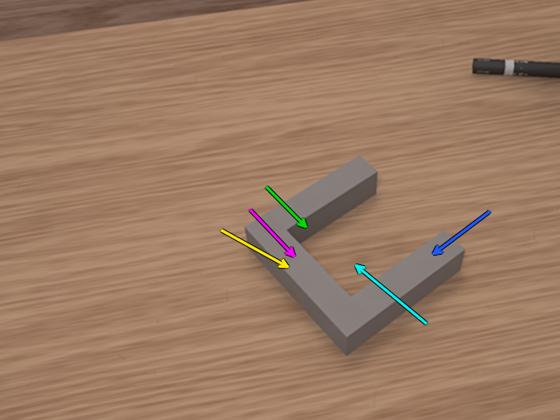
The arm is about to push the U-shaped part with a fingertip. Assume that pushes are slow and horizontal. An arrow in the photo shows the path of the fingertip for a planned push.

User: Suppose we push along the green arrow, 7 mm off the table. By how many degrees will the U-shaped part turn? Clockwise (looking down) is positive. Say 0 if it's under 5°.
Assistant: 0
